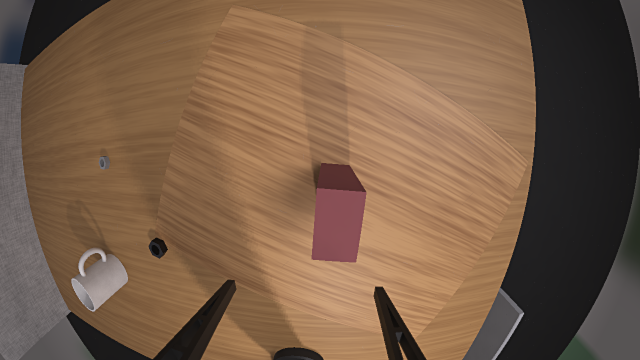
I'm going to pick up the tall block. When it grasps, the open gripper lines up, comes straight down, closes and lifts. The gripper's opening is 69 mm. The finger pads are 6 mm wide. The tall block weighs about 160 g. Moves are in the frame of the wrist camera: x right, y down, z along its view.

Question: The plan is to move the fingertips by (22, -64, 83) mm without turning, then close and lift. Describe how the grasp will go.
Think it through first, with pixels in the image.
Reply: Open fingertips: (294, 165) and (379, 167)
Their height above the table: 66 mm
Way in: clear.
Between the pads: nothing. They close 3 mm to the side of it.
Answer: The fingers miss it, and close on air.
